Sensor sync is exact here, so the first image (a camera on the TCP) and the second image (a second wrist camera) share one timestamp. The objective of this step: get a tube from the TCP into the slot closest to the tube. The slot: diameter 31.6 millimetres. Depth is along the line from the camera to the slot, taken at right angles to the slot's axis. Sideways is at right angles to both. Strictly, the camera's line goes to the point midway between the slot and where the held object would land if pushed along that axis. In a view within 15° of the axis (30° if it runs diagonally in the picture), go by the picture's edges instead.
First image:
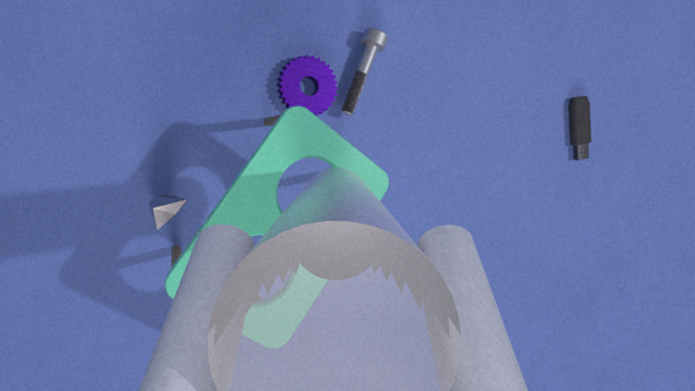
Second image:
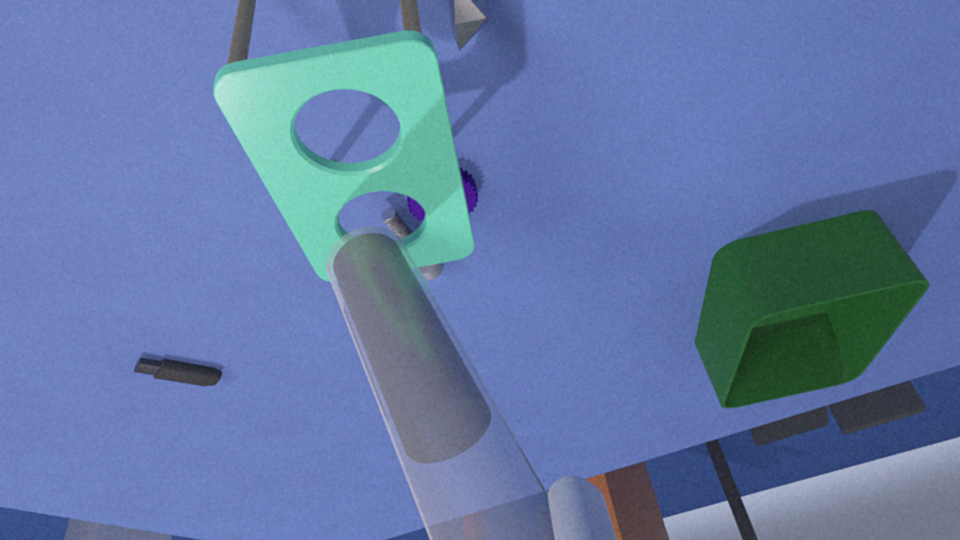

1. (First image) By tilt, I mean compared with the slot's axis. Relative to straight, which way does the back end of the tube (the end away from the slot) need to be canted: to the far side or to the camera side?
Far side
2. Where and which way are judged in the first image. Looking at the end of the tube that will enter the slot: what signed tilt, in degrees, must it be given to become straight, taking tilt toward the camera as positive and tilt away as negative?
20°
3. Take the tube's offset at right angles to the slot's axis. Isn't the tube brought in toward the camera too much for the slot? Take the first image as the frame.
No
